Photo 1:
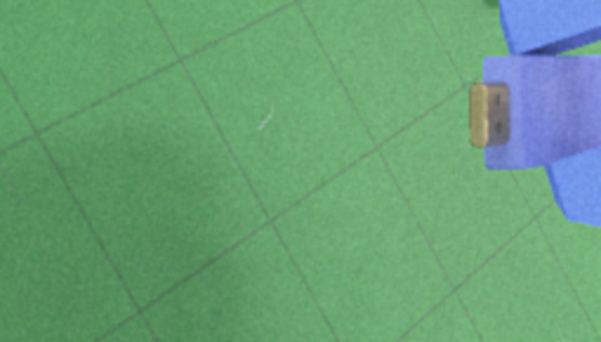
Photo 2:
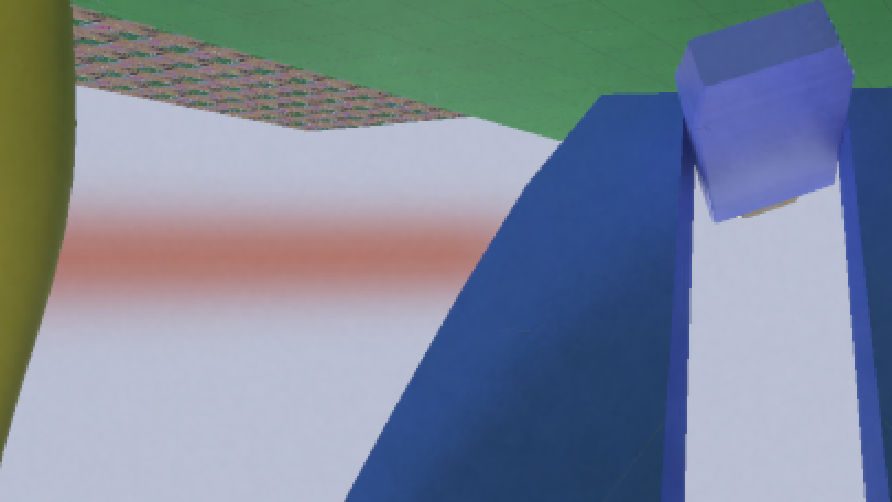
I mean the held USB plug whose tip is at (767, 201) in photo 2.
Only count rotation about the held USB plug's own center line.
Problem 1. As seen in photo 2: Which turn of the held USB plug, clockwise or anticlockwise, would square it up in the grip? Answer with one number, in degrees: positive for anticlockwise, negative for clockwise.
-18
